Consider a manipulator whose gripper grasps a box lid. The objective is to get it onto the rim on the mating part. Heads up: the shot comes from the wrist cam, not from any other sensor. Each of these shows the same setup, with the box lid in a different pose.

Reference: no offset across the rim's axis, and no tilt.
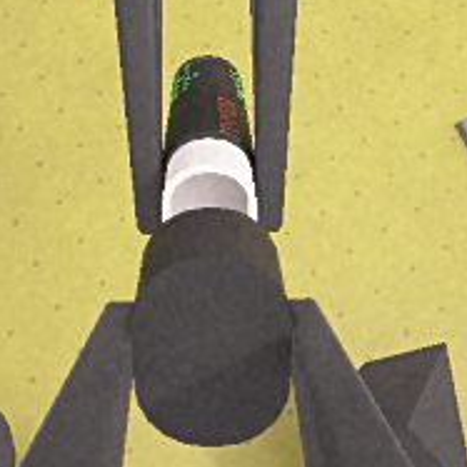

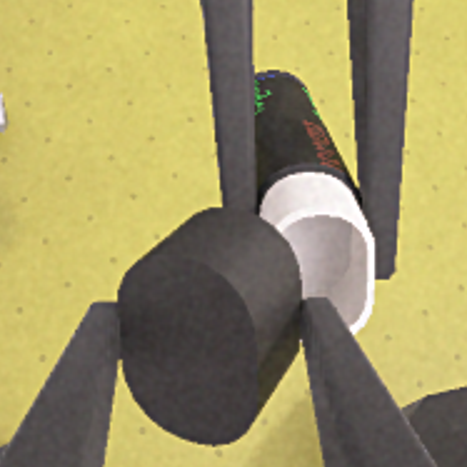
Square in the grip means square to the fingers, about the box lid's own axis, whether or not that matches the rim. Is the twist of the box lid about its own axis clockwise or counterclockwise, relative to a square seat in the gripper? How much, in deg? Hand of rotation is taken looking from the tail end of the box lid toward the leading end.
counterclockwise, 2°
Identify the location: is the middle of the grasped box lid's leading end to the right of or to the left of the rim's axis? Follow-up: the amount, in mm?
left, 13.5 mm
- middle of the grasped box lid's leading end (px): (237, 292)

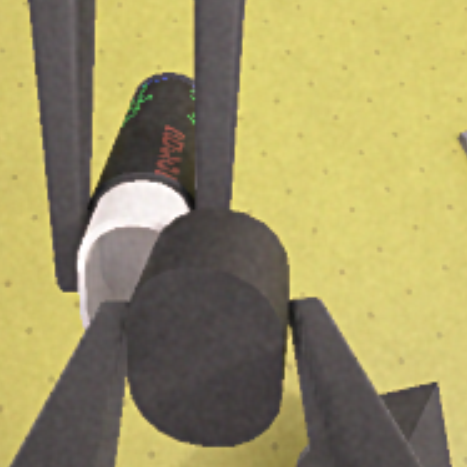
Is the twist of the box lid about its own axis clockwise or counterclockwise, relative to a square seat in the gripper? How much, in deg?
0°
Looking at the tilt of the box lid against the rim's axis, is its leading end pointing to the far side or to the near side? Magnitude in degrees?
near side, 5°
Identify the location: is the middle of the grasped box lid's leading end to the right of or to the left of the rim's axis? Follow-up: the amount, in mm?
right, 13.7 mm
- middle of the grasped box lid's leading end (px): (220, 289)

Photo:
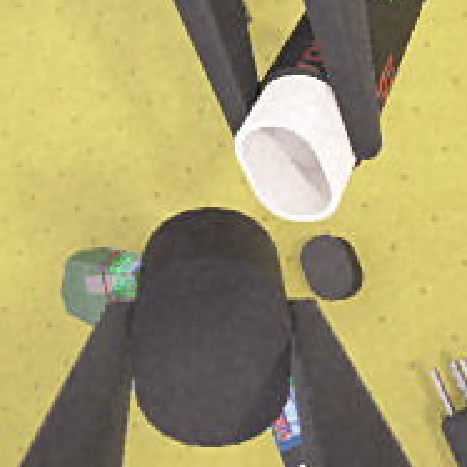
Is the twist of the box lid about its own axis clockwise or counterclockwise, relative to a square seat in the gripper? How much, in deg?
0°
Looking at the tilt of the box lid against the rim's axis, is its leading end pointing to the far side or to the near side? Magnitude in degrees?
far side, 29°
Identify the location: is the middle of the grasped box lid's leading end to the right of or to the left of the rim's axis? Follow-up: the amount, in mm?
left, 2.2 mm
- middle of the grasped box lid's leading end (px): (210, 291)

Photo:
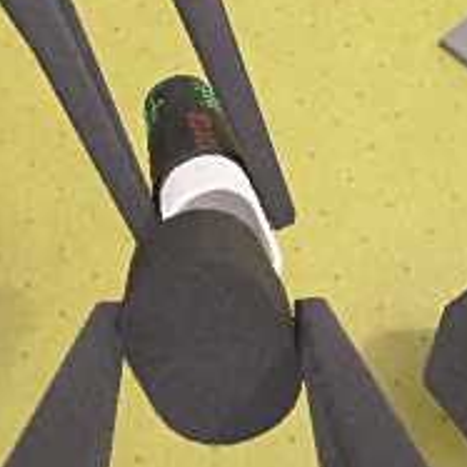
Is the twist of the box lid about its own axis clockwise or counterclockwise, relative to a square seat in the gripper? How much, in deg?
counterclockwise, 26°
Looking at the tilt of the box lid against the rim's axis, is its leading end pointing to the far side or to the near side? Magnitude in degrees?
near side, 1°
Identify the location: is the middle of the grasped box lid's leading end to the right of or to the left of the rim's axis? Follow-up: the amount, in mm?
left, 4.0 mm
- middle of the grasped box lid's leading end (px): (210, 291)

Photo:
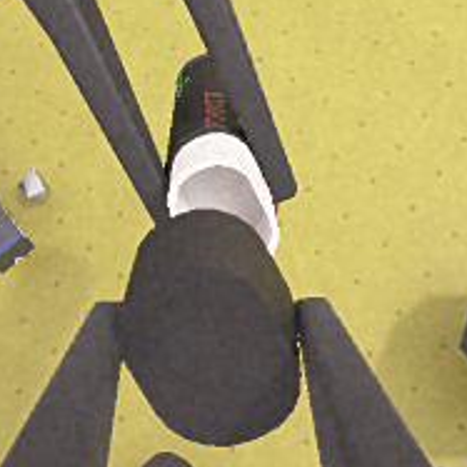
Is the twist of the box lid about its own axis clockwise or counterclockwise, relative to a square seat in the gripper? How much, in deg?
counterclockwise, 27°
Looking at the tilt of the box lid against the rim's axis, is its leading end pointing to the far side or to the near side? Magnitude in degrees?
near side, 3°
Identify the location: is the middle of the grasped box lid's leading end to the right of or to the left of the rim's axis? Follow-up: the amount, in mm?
left, 2.2 mm
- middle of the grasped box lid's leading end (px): (214, 290)

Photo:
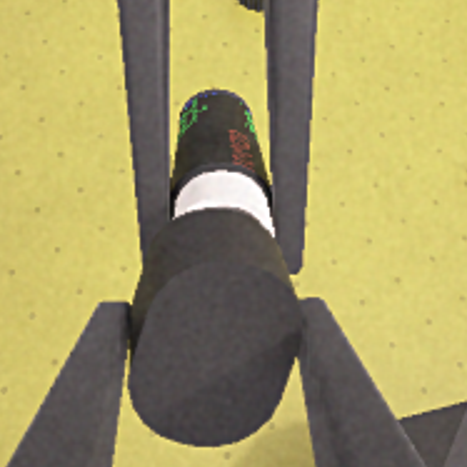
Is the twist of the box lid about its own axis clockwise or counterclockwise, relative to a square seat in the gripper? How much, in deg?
clockwise, 18°
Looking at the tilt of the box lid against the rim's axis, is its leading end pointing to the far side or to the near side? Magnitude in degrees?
near side, 5°
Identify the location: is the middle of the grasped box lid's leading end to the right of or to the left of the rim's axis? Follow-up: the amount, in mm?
left, 2.9 mm
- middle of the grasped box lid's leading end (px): (206, 290)
